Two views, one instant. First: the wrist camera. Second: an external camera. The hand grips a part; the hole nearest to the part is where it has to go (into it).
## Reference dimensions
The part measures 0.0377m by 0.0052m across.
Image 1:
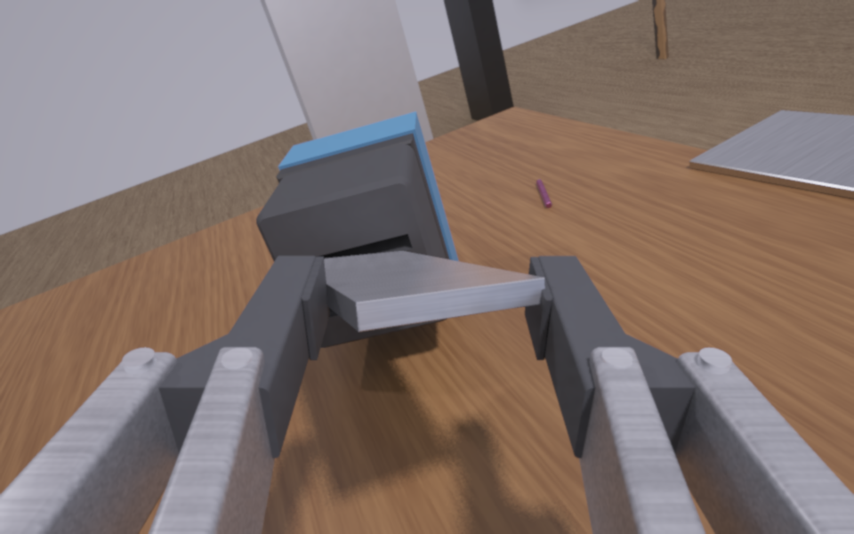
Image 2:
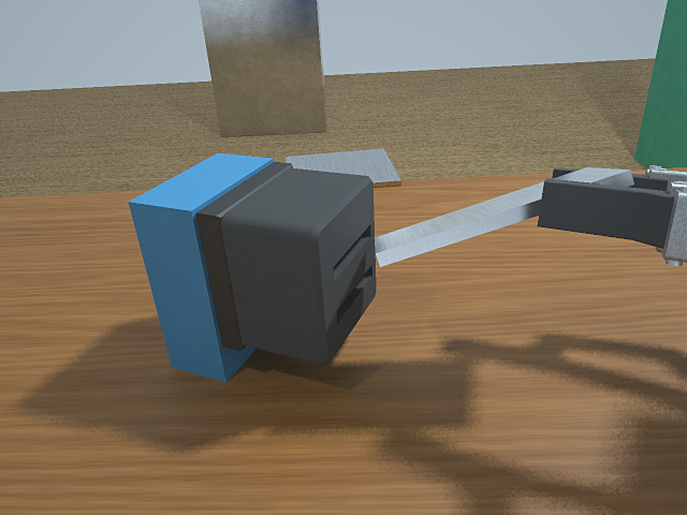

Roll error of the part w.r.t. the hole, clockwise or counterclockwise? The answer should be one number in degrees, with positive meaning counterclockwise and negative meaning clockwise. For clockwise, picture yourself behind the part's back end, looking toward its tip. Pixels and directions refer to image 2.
-15
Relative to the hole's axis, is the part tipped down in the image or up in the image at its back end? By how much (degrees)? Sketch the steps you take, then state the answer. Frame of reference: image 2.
Tip at (376, 251)
50 mm back along its center line: (501, 210)
If it were straight, that would be at (508, 272)
The difference has a component of 62.2 px up in the image
At about 2.72 px/mm, that's 62.2 / 2.72 = 22.9 mm
Its back end leans asin(22.9 / 50) = 27° that way, so its tip points down in the image
Answer: Up, 27°
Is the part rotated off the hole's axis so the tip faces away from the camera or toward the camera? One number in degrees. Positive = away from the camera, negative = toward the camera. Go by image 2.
-16
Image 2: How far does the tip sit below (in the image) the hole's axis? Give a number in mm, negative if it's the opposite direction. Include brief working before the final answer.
Tip at (376, 251), hole at (353, 250)
Gap along the axis ≈ 10.2 mm
Pushed straight in, it lands at (352, 247)
Its miss has a component of 2.9 px up in the image
Scale that way ≈ 2.51 px/mm
Offset = 2.9 / 2.51 = 1.2 mm
Answer: -1.2
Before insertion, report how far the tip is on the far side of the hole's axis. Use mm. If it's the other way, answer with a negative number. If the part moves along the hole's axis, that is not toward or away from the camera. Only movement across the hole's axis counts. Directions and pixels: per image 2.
-2.1
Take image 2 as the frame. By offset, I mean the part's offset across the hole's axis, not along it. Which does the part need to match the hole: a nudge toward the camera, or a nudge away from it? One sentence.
It needs a nudge away from the camera.
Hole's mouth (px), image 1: (358, 254)
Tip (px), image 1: (349, 263)
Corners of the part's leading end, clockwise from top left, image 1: (291, 262), (401, 250), (403, 265), (293, 277)
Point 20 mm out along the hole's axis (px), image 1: (351, 282)
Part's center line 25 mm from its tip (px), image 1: (367, 270)
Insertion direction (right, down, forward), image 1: [0.00, -0.49, 0.87]
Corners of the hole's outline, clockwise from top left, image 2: (370, 223), (371, 236), (334, 281), (333, 267)
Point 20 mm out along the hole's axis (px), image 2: (401, 258)
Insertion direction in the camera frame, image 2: [-0.92, -0.15, 0.37]
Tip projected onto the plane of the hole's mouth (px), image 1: (353, 249)
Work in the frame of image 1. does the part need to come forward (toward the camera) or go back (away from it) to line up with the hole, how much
back, 1.1 mm
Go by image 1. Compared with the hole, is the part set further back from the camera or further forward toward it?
Further forward
